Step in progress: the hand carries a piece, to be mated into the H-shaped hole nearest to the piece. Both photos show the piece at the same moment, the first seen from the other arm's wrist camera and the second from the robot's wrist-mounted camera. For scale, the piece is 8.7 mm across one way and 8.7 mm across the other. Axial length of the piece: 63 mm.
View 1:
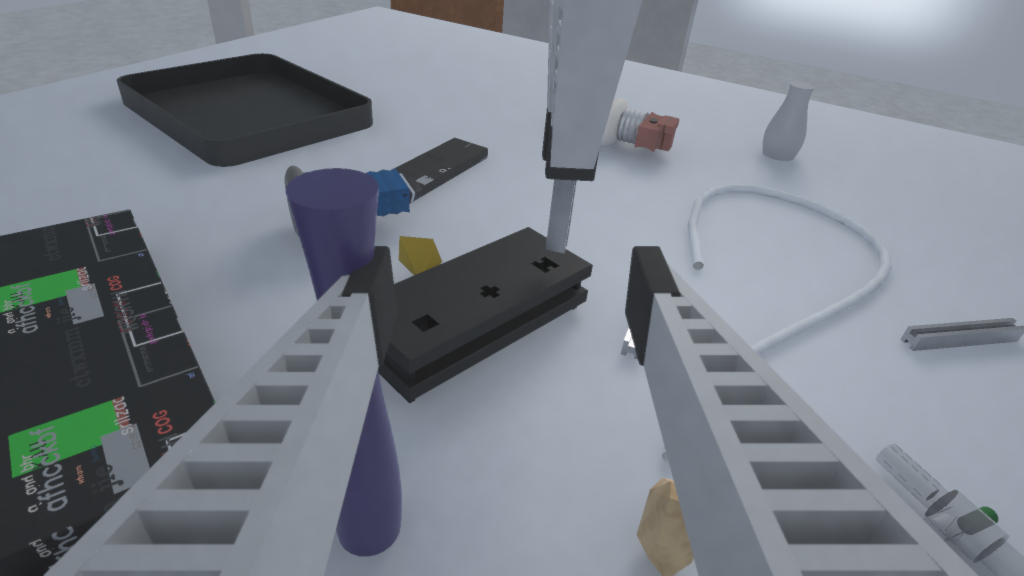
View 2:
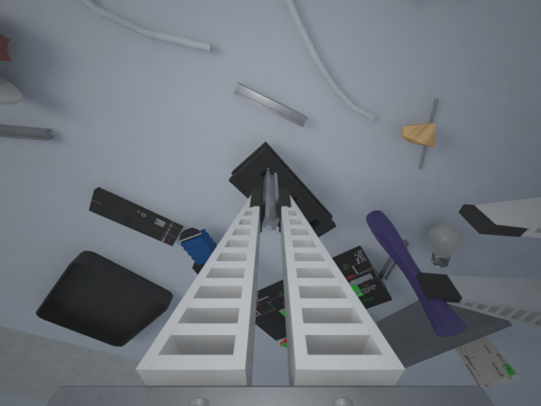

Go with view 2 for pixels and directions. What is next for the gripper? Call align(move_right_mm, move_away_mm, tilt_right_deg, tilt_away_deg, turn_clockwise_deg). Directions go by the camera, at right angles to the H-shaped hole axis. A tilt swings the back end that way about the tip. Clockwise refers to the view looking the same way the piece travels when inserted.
align(-2.3, 3.9, 0, 0, 32)

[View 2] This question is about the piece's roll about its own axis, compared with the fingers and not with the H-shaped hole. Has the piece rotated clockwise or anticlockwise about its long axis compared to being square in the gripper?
clockwise
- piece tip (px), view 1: [556, 246]
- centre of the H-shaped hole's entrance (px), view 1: [545, 264]
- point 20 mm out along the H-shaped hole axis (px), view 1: [549, 227]
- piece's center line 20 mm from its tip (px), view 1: [561, 208]
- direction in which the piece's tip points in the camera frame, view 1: [-0.07, 0.80, 0.59]
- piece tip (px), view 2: [270, 176]
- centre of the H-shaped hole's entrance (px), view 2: [267, 174]
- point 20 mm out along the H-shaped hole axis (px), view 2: [267, 185]
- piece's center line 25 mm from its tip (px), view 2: [270, 191]
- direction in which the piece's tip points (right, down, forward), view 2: [0.00, -0.52, 0.85]
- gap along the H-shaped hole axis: 11.8 mm
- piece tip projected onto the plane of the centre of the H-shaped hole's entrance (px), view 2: [270, 170]
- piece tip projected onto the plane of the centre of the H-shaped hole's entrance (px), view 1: [553, 267]

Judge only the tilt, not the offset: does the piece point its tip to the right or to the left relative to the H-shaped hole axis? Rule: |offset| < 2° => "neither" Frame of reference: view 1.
neither
